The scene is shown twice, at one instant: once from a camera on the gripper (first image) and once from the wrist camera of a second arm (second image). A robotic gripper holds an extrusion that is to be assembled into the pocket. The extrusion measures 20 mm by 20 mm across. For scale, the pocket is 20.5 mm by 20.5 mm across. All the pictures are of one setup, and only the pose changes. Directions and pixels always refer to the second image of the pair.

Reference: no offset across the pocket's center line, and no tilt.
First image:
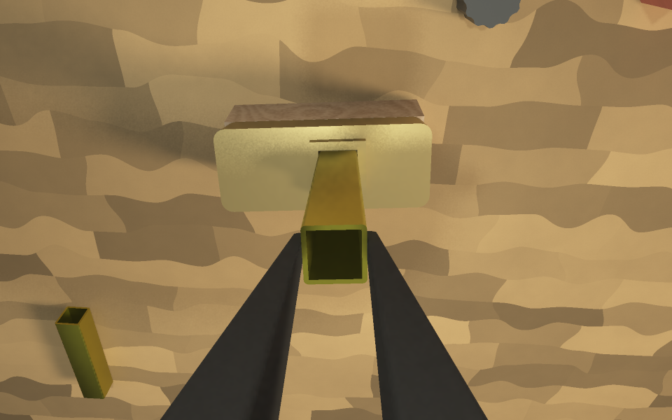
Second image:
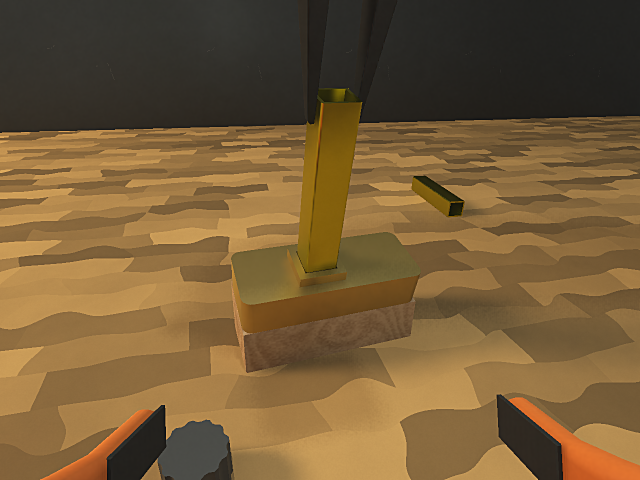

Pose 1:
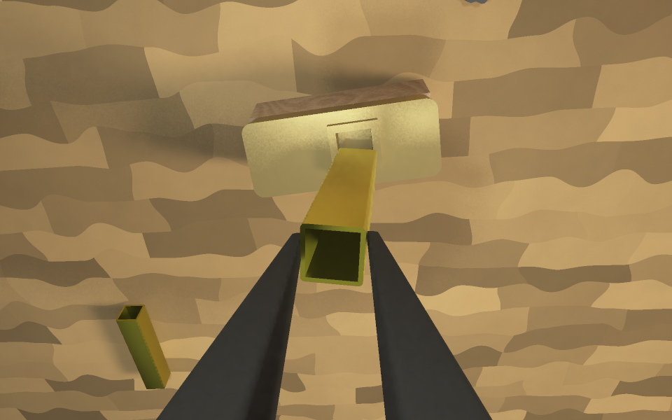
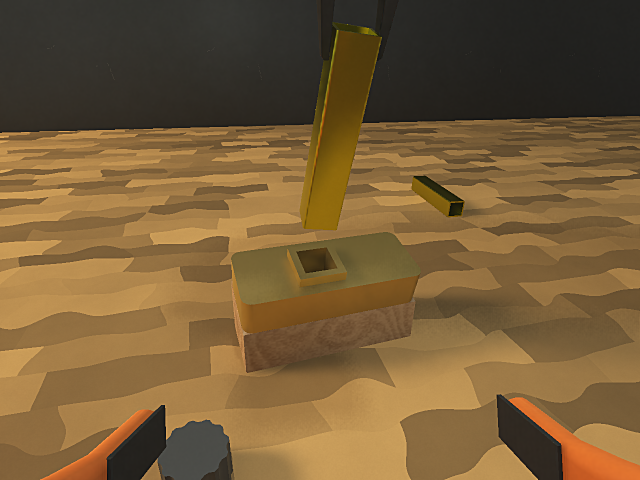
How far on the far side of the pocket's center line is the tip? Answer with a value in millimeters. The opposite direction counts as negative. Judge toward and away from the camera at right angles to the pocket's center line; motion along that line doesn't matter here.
+3.8
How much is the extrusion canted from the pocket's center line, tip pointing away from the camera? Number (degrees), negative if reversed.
-2
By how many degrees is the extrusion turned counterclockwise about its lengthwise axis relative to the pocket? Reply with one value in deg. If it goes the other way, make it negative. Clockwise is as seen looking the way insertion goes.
-10
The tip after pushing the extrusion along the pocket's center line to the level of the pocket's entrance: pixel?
[313, 255]
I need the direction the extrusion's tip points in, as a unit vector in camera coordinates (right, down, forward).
[-0.16, 0.80, 0.59]

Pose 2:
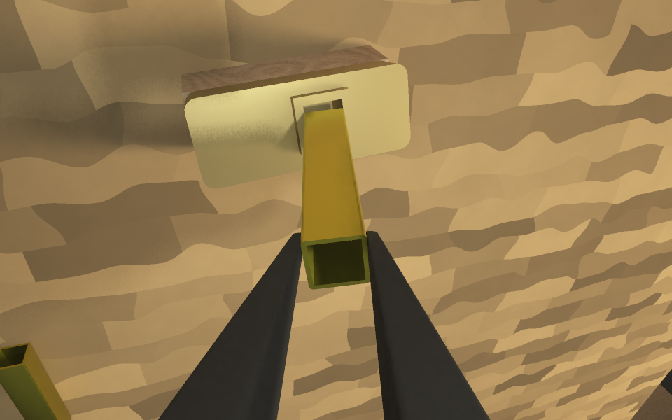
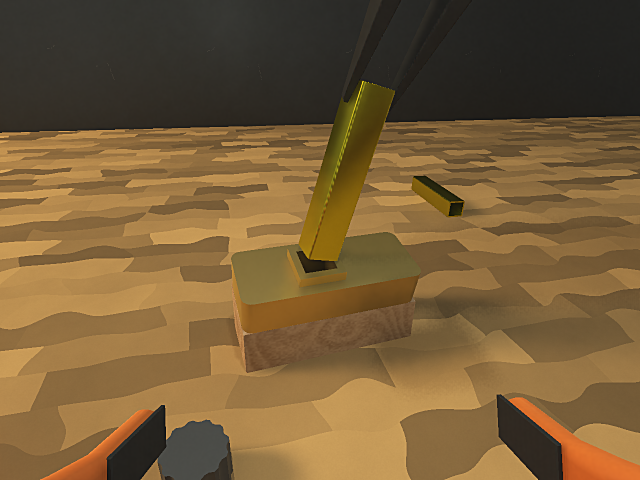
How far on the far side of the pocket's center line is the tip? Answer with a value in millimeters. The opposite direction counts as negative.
+2.5
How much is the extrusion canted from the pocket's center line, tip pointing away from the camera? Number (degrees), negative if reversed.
-15
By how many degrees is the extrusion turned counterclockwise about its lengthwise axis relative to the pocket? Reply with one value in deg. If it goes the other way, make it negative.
+1
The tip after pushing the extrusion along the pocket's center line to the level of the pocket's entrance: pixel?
[317, 257]
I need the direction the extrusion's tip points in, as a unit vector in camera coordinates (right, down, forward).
[-0.27, 0.88, 0.38]

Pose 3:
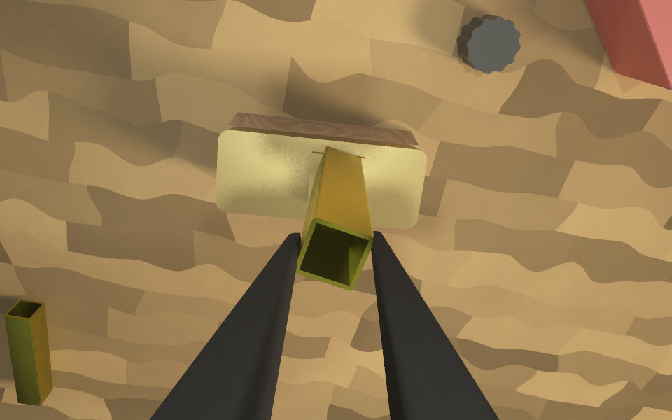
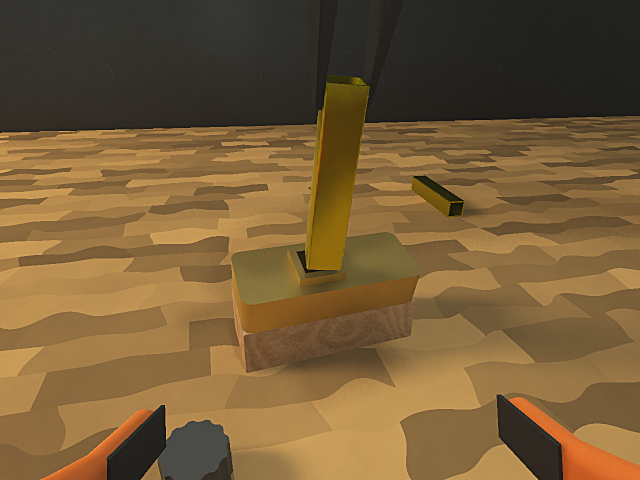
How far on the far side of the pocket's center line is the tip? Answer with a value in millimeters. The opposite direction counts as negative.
-7.7
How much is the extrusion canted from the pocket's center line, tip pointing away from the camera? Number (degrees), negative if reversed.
-6
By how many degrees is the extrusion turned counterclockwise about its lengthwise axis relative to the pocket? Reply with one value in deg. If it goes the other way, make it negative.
-14
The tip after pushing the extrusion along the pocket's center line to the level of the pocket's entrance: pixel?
[321, 268]
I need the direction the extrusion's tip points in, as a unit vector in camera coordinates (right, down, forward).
[-0.09, 0.85, 0.52]

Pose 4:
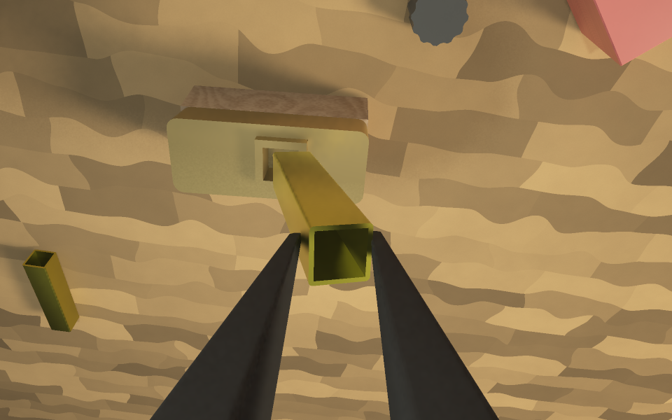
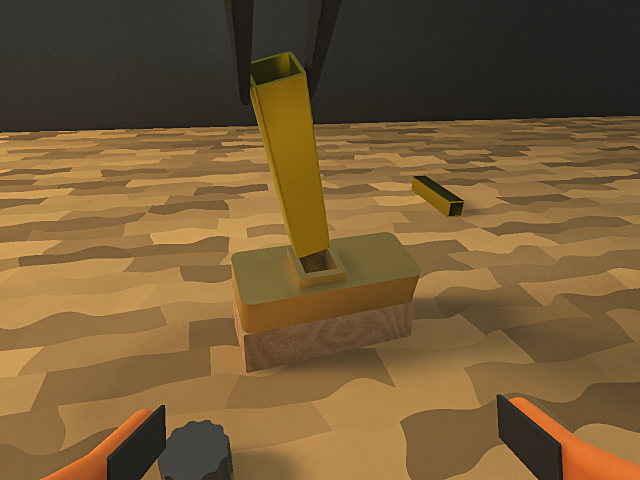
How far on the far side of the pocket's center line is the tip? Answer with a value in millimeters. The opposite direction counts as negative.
-10.3
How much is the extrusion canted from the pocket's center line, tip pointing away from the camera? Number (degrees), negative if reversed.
+14
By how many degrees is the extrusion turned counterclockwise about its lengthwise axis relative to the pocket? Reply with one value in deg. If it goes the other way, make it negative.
+1
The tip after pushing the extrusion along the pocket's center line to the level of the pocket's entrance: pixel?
[305, 270]
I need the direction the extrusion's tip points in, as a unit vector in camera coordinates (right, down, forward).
[0.11, 0.63, 0.77]

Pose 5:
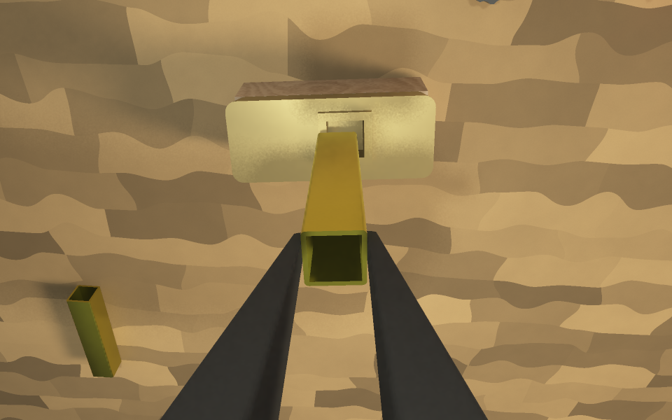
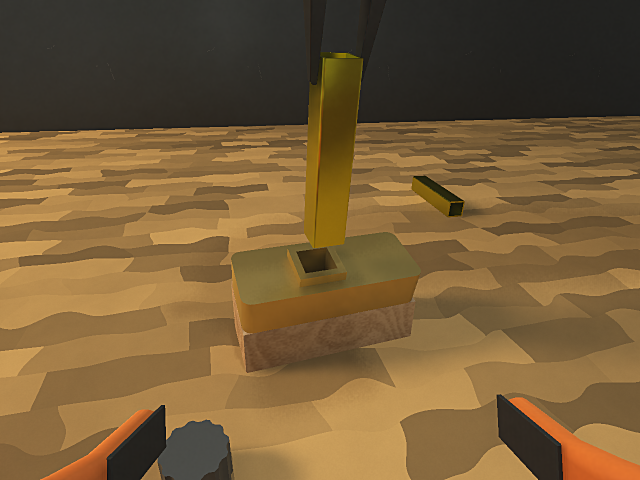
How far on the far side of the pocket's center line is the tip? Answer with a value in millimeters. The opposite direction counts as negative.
+4.2
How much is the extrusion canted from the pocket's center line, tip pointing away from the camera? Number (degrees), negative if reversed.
-6
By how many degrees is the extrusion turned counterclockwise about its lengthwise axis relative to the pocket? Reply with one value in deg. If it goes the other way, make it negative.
0
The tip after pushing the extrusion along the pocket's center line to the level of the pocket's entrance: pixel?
[321, 255]
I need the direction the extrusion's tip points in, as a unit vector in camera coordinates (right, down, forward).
[-0.05, 0.85, 0.52]
